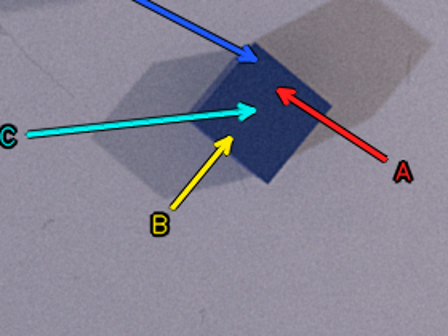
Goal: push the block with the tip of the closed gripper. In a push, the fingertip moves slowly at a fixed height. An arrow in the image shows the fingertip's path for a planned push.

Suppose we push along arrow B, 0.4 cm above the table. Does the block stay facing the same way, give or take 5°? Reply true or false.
true
